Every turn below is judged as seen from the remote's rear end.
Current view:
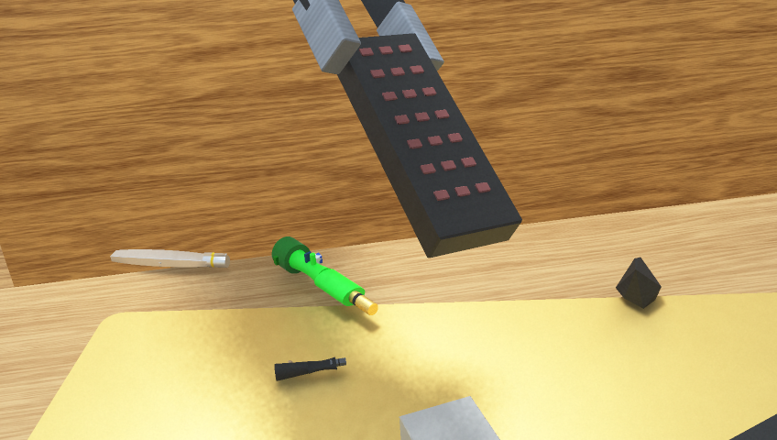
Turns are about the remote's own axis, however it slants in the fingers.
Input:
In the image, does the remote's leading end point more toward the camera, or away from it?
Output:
Toward
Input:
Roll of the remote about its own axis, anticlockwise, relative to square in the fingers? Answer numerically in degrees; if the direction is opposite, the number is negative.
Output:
-19.1
